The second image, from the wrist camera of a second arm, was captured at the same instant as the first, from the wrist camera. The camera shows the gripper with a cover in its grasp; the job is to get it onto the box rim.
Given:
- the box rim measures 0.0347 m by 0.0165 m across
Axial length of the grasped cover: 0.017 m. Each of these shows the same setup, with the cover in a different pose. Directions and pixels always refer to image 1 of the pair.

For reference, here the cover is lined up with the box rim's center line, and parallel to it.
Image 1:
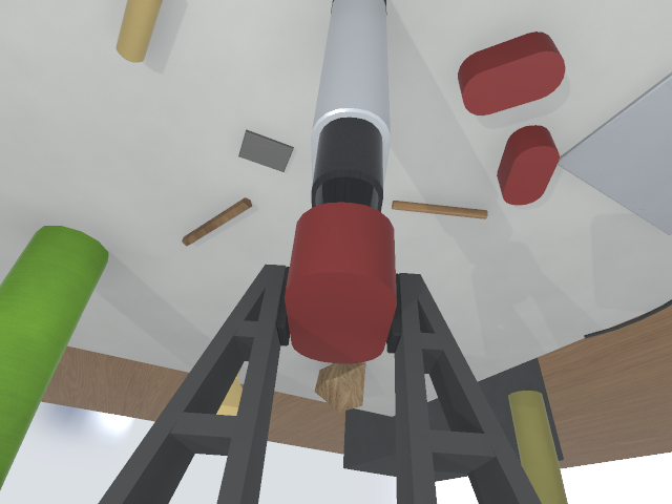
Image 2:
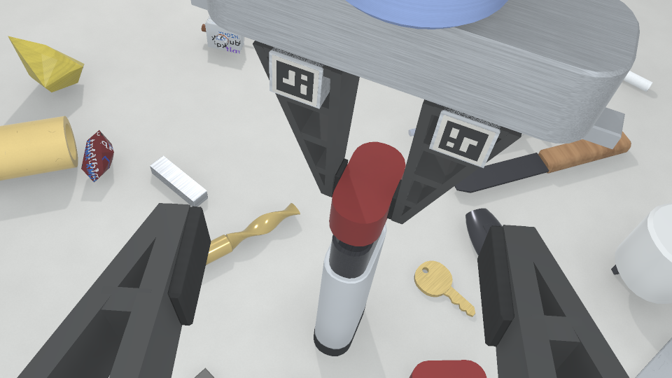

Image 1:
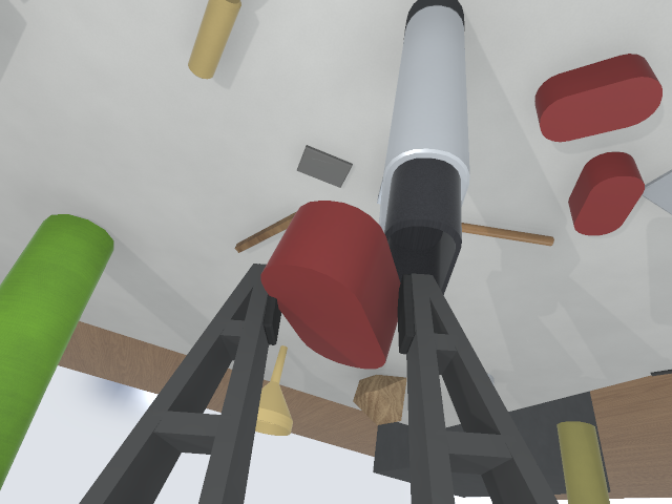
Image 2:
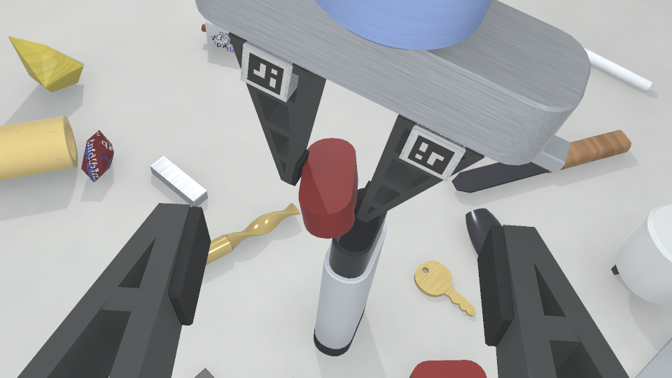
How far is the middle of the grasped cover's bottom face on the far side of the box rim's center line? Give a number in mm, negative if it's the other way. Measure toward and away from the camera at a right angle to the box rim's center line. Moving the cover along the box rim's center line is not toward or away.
-2.9

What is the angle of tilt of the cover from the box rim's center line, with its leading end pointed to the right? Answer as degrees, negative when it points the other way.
+10

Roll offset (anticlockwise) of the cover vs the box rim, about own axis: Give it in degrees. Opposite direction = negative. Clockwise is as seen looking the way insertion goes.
+17

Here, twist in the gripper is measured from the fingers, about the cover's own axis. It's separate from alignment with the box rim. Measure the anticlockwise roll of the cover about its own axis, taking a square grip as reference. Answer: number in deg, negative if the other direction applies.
+20

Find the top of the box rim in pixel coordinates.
(415, 269)

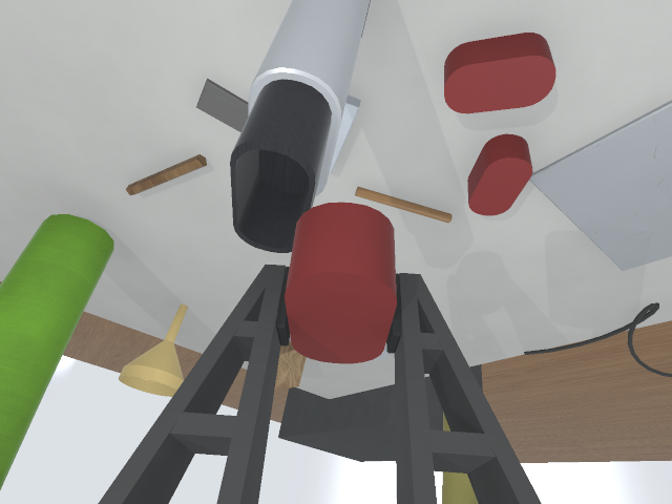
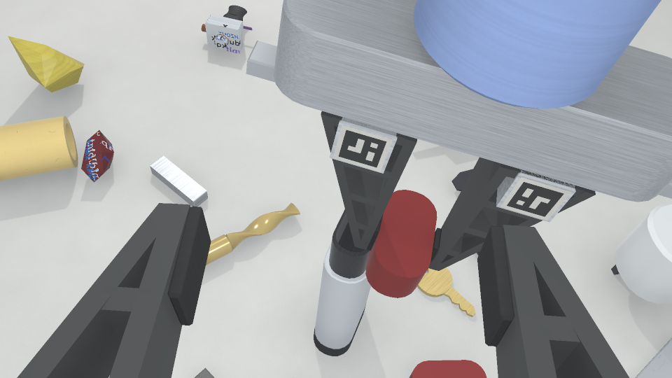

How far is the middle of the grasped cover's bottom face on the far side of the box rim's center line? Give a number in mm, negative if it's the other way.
+9.8

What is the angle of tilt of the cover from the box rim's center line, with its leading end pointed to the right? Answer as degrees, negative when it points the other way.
-5

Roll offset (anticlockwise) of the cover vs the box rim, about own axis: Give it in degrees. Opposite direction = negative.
+9

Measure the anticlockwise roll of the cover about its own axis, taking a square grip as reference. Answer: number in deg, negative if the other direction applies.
0

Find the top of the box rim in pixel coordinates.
(270, 206)

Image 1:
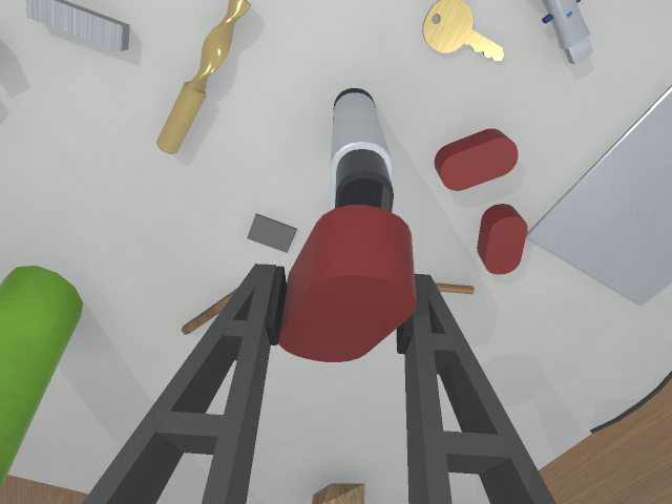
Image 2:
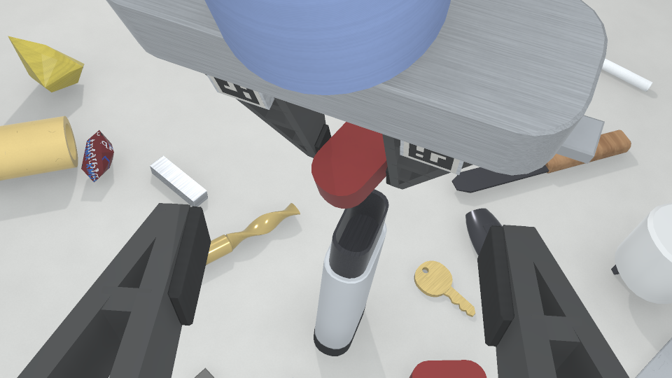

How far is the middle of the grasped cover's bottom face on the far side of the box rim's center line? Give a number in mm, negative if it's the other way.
-6.6

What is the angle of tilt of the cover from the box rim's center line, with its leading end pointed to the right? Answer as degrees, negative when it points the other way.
+4

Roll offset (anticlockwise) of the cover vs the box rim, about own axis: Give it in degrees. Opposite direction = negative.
-20

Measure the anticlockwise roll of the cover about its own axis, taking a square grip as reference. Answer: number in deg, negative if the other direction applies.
-20

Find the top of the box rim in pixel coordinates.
(362, 226)

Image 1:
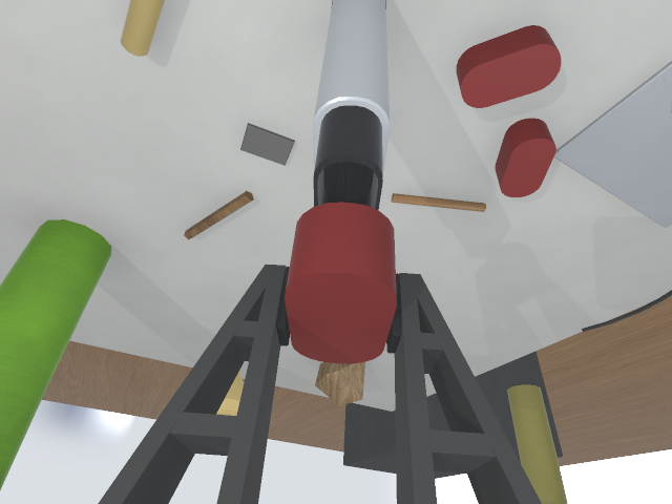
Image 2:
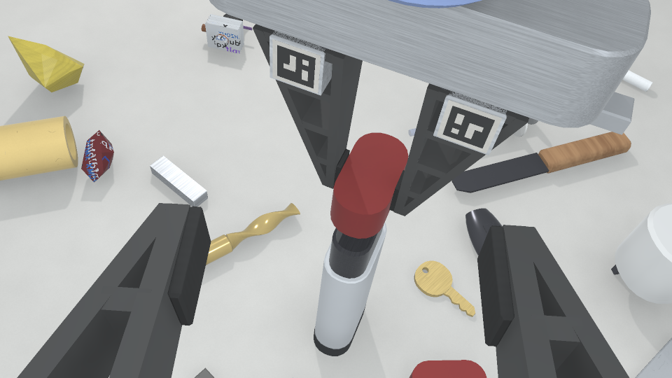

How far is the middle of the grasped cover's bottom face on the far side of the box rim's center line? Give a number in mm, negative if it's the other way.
-0.3

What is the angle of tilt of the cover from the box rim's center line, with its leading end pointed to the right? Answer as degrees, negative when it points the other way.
0

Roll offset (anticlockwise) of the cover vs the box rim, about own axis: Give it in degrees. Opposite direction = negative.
0

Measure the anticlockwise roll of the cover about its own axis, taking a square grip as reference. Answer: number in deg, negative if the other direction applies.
0

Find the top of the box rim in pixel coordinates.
(346, 208)
